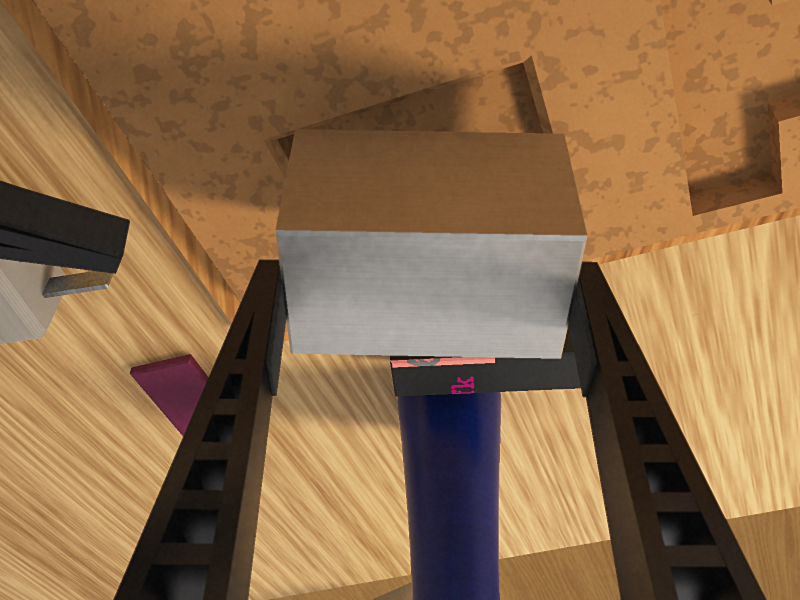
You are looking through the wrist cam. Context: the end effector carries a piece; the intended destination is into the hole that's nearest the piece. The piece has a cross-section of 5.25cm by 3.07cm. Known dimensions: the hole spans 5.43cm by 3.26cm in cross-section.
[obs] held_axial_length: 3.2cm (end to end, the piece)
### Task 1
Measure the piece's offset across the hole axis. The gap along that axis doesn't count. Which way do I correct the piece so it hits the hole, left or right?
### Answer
left
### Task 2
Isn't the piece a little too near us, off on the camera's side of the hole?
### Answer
Yes
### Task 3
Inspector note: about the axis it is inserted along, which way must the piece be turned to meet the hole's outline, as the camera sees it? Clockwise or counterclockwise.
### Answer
counterclockwise
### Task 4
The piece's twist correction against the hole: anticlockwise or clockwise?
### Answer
The twist correction is anticlockwise.
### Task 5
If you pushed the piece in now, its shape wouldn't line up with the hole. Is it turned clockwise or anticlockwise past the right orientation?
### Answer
It's turned clockwise past it.
